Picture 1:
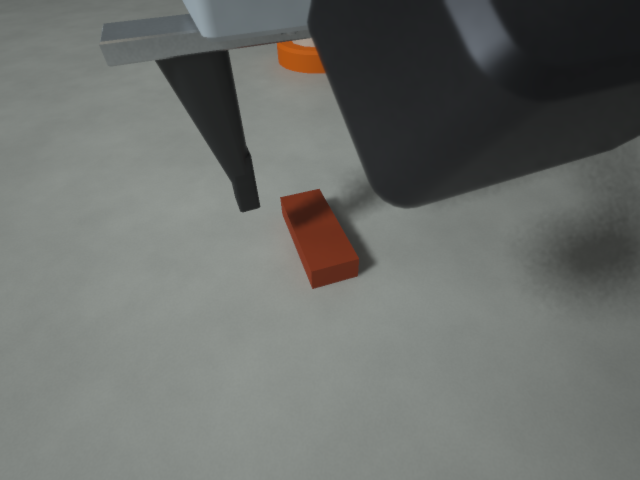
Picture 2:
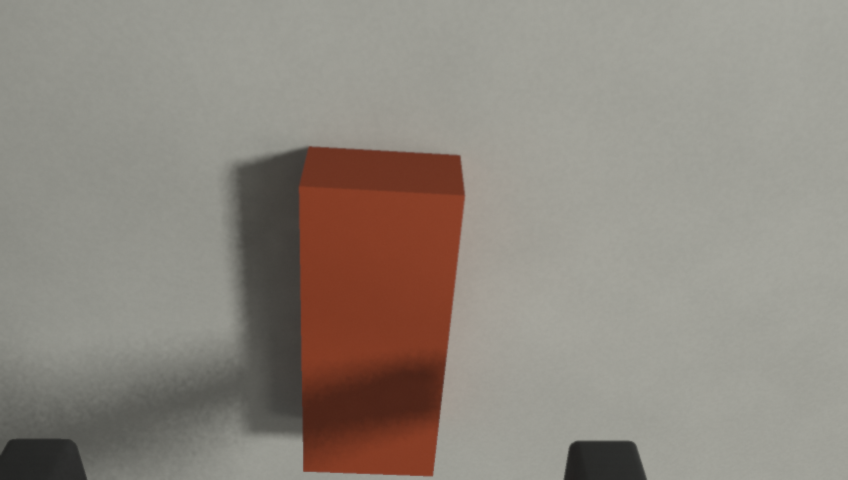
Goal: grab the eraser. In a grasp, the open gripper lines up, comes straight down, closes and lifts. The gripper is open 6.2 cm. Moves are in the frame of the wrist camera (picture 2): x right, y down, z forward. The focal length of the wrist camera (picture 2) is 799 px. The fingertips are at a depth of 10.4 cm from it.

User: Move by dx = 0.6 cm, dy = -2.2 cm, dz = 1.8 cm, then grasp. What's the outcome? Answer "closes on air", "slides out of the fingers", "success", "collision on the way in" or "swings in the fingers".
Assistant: success
